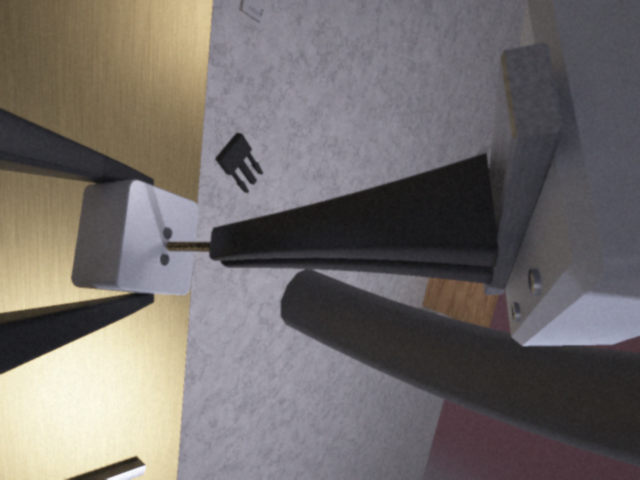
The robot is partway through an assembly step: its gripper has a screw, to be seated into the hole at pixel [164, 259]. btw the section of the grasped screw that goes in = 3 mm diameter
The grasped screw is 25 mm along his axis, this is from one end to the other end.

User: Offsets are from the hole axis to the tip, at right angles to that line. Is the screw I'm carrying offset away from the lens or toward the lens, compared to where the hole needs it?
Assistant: It's offset away from the lens.
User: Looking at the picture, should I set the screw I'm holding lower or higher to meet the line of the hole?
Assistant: lower
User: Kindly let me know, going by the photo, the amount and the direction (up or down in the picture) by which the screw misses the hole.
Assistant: Up, 3.8 mm
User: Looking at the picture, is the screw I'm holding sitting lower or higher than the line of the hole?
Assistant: higher
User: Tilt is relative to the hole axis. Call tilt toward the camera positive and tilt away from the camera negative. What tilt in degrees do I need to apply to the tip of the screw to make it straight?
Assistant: -6°
